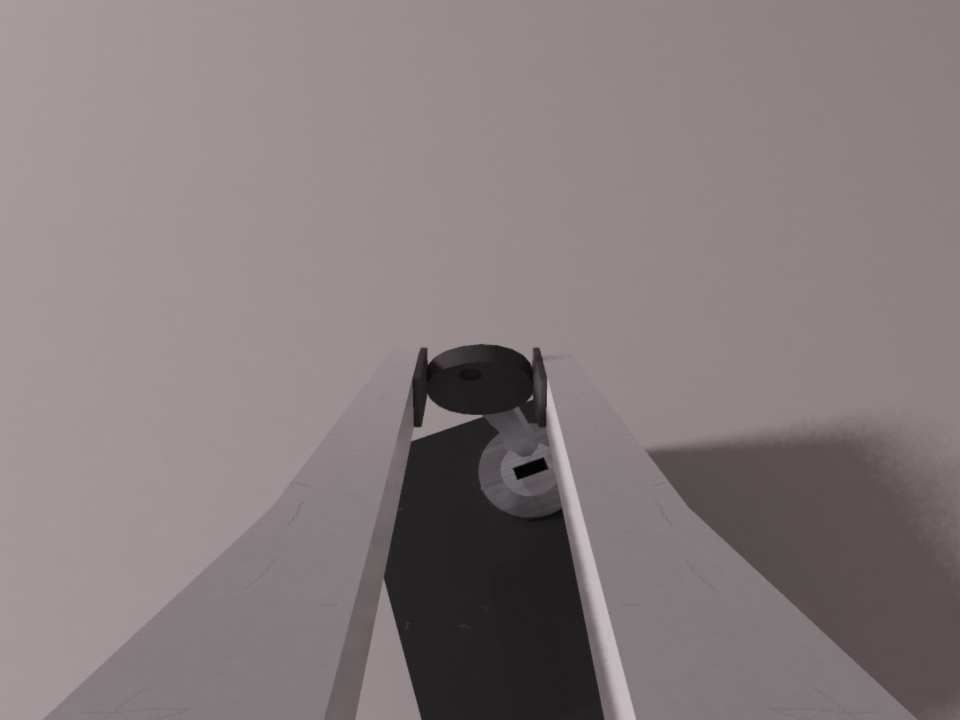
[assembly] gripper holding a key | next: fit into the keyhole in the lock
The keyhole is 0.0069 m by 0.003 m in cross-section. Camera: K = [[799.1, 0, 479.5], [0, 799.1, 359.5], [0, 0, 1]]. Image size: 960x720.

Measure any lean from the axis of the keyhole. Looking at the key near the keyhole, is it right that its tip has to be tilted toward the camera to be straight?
Yes
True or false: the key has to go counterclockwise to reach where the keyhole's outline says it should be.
True.
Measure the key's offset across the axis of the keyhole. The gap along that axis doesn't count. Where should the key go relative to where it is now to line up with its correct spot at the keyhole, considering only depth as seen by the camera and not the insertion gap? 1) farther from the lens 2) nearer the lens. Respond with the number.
2
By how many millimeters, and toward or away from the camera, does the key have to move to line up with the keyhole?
2.6 mm toward the camera.
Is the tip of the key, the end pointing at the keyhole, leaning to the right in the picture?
Yes
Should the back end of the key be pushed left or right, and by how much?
Right, 12.0°
